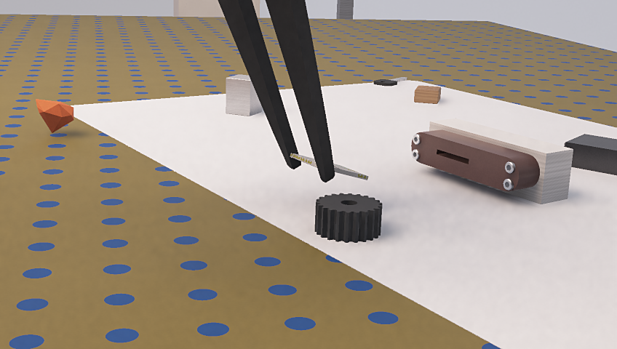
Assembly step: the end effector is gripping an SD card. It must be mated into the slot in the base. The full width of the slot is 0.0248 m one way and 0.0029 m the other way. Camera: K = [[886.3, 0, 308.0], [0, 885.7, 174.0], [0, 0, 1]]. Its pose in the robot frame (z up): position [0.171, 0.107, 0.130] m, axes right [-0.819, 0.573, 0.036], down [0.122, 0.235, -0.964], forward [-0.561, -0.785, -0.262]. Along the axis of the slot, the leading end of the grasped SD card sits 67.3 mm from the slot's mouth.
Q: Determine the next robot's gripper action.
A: Tilt the SD card's rear end 17° toward the bottom of the picture and 5° further from the camera, pivoting on its leading end. Shift the SD card 0.5 mm toward the top of the picture and 0.8 mm nearer to the camera. Then guide it straight in.

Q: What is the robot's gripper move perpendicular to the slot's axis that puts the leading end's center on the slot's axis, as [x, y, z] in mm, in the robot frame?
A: [0.0, 0.6, 0.7]

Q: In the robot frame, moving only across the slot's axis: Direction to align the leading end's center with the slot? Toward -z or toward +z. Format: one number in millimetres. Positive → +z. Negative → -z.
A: 0.7

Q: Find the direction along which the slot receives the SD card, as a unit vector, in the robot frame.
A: [-1.00, 0.00, 0.00]
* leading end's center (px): (353, 172)
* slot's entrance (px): (452, 156)
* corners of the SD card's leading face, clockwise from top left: (340, 165), (368, 176), (367, 180), (339, 169)
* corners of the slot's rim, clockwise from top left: (436, 149), (468, 159), (468, 164), (436, 154)
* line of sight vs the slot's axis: 47°
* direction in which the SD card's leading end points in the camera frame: [0.78, 0.19, 0.60]
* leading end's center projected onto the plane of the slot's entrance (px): (451, 157)
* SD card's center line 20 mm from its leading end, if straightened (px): (321, 177)
